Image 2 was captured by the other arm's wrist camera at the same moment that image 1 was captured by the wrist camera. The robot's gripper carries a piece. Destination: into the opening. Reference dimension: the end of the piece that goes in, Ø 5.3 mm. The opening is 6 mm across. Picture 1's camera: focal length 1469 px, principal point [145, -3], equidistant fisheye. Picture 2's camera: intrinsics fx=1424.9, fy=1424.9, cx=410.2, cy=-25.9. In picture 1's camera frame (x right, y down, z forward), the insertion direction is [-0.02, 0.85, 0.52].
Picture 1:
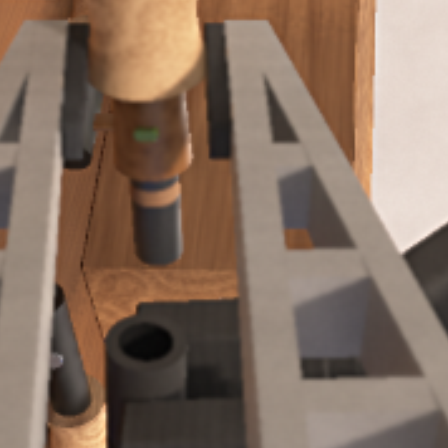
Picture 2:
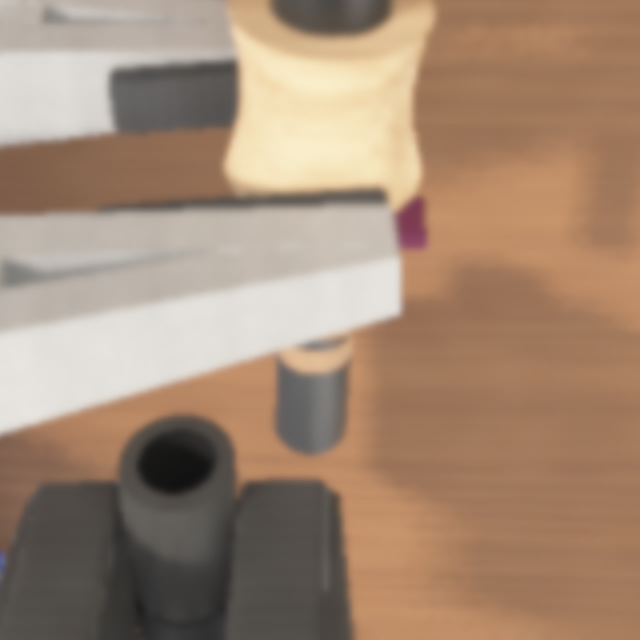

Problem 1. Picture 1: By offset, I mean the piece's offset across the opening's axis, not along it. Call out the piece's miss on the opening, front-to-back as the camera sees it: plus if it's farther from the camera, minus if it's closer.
+10 mm
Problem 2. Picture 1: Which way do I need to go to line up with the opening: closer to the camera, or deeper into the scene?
Closer to the camera.
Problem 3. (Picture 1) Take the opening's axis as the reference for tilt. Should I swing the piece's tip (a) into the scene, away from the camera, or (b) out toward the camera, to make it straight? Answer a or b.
a
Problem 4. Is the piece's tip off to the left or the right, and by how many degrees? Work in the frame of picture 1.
The right, 4°
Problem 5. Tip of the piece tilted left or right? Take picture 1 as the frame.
Right
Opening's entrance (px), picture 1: [146, 342]
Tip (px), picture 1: [158, 251]
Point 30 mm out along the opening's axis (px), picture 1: [151, 115]
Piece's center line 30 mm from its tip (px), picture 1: [143, 13]
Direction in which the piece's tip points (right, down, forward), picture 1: [0.06, 0.88, 0.47]
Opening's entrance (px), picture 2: [177, 461]
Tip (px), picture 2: [310, 428]
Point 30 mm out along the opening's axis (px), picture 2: [145, 154]
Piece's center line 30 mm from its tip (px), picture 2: [327, 86]
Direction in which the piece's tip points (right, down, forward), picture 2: [-0.07, 0.87, 0.48]
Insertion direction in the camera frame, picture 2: [-0.02, 0.83, 0.55]
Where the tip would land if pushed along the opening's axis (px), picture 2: [311, 465]
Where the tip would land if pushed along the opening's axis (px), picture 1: [158, 279]
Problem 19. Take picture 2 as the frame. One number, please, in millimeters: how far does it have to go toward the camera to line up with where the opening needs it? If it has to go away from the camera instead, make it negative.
-2 mm
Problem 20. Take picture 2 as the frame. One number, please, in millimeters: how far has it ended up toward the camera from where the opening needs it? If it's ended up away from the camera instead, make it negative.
+2 mm
